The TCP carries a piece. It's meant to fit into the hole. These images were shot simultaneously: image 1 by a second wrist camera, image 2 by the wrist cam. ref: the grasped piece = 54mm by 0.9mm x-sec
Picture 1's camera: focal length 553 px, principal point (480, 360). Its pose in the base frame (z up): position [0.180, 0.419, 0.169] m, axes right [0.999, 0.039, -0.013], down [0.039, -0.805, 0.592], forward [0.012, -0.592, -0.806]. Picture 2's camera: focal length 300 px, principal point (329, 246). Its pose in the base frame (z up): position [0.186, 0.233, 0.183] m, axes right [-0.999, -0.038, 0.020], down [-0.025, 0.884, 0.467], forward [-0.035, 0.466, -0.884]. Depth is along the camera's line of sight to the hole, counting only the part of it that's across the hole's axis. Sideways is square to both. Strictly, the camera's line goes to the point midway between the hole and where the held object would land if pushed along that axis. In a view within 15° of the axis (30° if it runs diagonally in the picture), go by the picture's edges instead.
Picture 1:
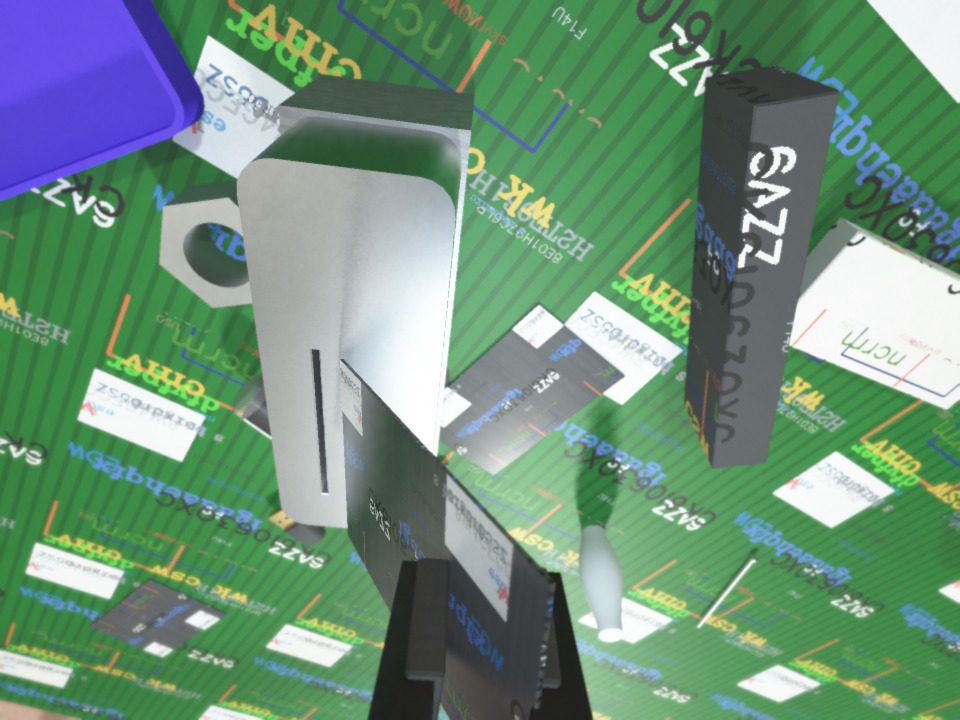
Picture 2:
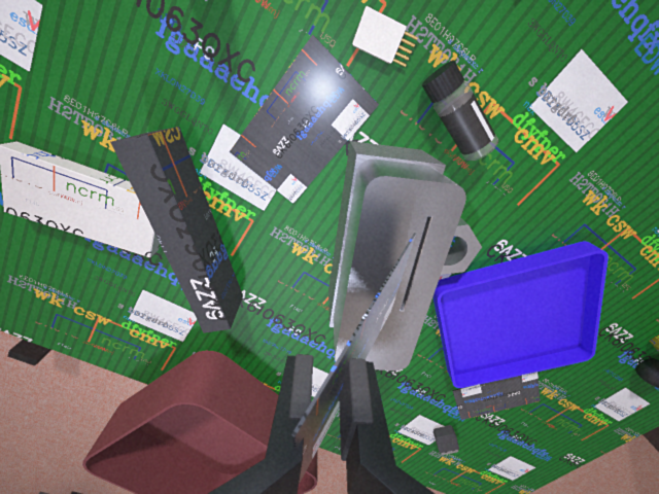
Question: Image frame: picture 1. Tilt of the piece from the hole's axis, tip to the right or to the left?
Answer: Left
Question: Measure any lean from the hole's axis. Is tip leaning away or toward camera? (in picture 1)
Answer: away
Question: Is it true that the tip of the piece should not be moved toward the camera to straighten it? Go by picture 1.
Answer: No
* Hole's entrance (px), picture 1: (320, 429)
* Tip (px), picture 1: (345, 452)
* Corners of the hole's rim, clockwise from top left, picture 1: (311, 351), (318, 352), (327, 493), (321, 492)
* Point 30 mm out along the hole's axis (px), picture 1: (289, 517)
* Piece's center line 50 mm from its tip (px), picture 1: (427, 571)
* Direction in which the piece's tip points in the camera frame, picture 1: [-0.51, -0.34, 0.79]
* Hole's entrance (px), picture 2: (414, 267)
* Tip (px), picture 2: (401, 276)
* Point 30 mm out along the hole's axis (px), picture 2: (434, 306)
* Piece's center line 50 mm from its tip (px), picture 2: (353, 362)
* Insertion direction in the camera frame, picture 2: [-0.02, -0.47, 0.88]
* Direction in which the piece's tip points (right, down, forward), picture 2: [0.51, -0.57, 0.65]
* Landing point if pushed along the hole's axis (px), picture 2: (397, 267)
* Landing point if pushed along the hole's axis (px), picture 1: (351, 431)
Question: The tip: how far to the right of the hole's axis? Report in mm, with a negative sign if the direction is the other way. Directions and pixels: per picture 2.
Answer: -8
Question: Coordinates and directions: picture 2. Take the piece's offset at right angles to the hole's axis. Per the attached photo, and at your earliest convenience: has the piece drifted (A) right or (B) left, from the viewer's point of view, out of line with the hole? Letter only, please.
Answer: B
